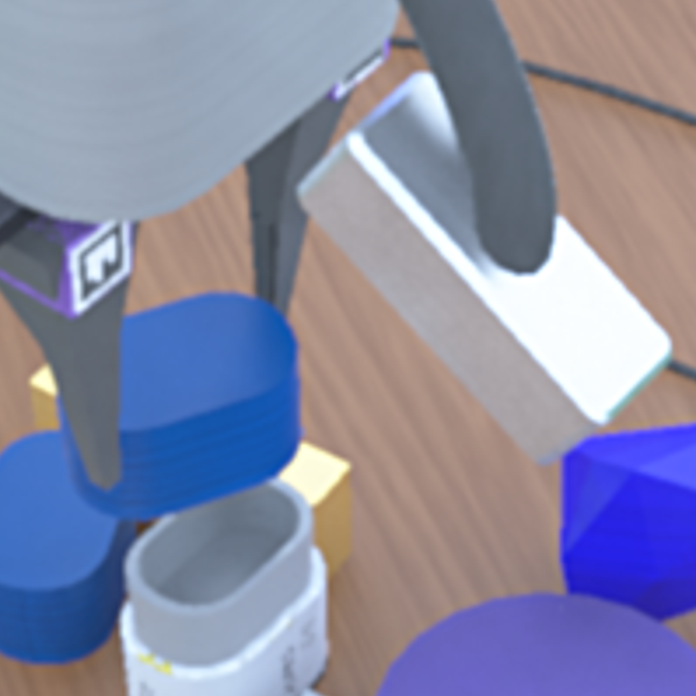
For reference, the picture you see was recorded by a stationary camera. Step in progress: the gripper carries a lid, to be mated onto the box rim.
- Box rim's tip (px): [219, 540]
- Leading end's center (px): [184, 450]
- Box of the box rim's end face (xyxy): [126, 469, 311, 615]
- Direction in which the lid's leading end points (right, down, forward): [-0.06, 0.62, 0.78]
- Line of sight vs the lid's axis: 45°
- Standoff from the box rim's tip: 26 mm
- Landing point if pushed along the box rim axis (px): [191, 533]
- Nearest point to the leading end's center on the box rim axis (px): [214, 458]
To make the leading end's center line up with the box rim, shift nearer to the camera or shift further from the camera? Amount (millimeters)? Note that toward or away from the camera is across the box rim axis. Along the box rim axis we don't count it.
Nearer, 3 mm
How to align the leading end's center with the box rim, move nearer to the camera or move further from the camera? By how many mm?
Nearer, 3 mm
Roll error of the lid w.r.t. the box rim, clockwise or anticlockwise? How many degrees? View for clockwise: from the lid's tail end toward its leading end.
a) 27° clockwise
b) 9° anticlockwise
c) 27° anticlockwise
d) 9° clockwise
a
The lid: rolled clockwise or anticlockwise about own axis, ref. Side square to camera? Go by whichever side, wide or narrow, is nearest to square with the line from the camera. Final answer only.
Anticlockwise
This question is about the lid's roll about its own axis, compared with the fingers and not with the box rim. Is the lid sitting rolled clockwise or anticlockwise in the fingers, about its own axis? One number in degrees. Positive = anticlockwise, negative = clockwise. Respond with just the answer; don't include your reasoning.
-28
